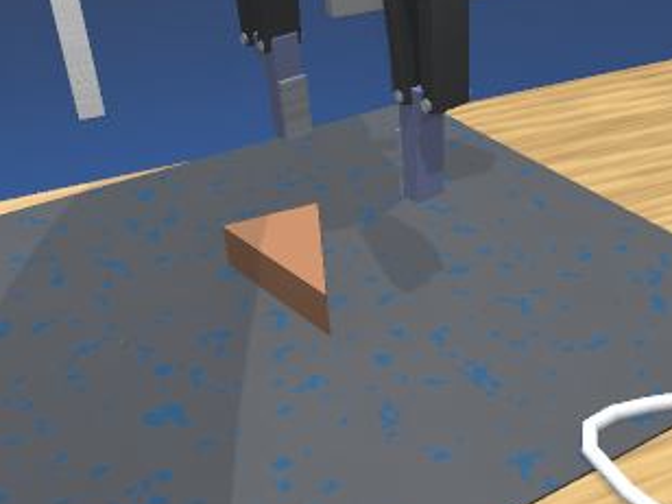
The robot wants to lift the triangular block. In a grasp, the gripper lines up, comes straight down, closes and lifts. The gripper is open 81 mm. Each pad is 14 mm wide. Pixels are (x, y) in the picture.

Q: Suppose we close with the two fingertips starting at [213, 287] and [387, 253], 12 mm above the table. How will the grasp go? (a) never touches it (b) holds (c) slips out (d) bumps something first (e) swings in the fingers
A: b
